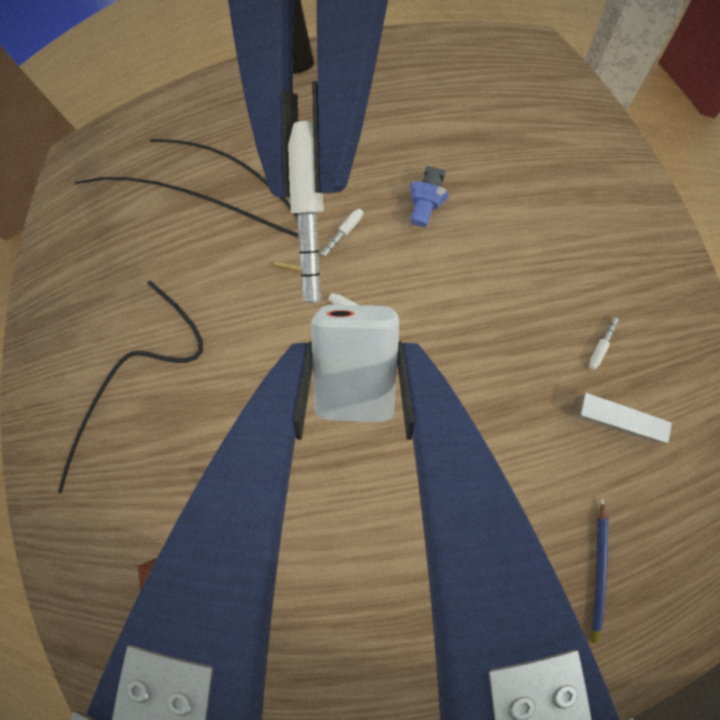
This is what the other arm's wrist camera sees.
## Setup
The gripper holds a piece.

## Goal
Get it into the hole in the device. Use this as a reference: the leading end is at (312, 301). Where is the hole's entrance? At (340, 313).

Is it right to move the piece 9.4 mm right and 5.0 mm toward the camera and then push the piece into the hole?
Not yet. Swing the piece's back end 2° right, pivoting on its leading end. Then make that move, and push it straight in.

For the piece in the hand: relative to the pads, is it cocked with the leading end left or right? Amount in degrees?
0°

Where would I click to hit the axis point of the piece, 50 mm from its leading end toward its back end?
(305, 152)

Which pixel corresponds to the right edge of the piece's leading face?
(318, 301)

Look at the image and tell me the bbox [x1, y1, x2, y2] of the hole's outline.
[329, 310, 351, 316]

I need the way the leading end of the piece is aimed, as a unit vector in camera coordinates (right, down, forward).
[0.03, 0.93, 0.36]

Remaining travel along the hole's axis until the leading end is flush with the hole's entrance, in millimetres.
2.9 mm

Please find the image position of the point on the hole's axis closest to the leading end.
(340, 305)
